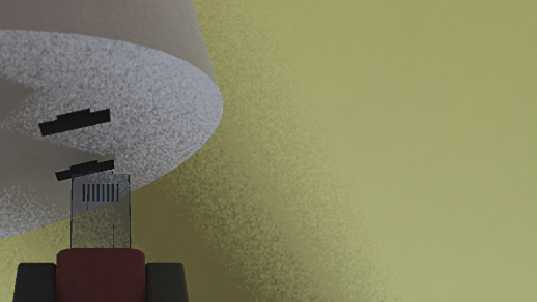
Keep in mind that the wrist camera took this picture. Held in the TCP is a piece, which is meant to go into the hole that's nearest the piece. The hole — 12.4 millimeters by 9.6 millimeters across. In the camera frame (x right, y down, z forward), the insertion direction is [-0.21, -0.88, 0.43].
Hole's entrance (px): x=85, y=170
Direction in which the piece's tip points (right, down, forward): [0.00, -0.90, 0.44]
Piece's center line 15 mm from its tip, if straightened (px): x=117, y=251
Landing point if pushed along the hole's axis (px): x=97, y=161
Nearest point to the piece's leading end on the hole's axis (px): x=88, y=185
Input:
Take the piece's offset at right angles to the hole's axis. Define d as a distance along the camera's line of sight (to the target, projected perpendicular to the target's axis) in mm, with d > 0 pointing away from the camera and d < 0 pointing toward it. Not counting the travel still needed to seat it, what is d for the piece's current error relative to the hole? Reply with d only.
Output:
-4.5
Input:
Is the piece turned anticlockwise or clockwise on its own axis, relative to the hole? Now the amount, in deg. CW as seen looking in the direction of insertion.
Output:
2 degrees clockwise
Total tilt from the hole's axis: 12 degrees
